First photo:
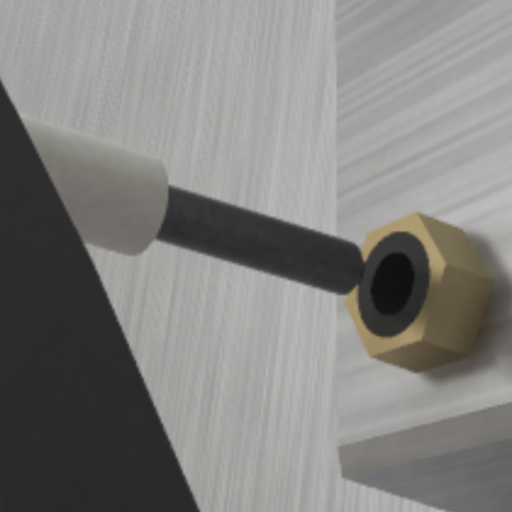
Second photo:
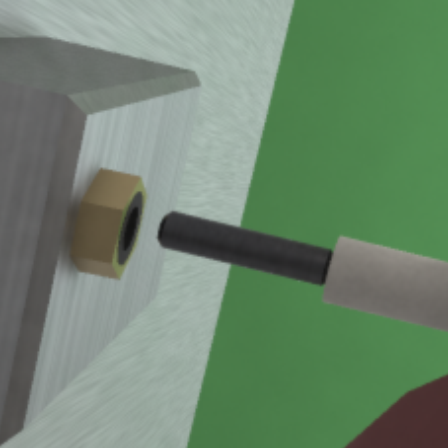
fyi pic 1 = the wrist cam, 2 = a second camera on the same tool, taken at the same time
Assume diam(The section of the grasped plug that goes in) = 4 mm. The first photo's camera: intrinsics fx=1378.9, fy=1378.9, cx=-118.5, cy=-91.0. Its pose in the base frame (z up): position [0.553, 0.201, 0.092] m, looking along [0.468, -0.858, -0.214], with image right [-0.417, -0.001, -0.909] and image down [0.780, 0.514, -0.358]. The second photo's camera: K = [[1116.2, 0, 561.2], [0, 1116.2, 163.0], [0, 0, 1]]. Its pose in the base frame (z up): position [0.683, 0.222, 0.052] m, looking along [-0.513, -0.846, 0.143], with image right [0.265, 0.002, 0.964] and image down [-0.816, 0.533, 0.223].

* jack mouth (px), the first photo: (392, 283)
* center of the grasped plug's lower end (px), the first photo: (351, 270)
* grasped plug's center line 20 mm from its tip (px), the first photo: (115, 198)
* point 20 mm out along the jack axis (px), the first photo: (156, 198)
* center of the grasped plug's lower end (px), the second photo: (162, 227)
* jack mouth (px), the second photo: (130, 228)
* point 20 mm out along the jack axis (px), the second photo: (321, 268)
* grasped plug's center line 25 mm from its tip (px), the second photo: (396, 284)
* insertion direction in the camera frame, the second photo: [-0.96, -0.22, -0.14]
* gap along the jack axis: 3 mm
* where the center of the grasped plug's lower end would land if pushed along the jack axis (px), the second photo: (132, 221)
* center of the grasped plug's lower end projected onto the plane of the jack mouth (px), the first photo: (386, 282)

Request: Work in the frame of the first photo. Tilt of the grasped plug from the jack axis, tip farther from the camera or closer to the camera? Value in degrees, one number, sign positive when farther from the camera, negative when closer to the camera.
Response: 2

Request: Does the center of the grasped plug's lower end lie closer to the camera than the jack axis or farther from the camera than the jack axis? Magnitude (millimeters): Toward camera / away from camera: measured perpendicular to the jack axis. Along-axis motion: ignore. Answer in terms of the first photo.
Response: farther, 1 mm

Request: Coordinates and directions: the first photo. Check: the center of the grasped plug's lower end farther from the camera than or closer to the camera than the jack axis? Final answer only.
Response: farther

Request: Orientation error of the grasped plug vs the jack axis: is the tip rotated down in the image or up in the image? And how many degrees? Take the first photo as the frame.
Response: up, 2°

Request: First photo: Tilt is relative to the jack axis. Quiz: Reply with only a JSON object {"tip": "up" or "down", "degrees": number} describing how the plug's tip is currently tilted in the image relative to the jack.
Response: {"tip": "up", "degrees": 2}
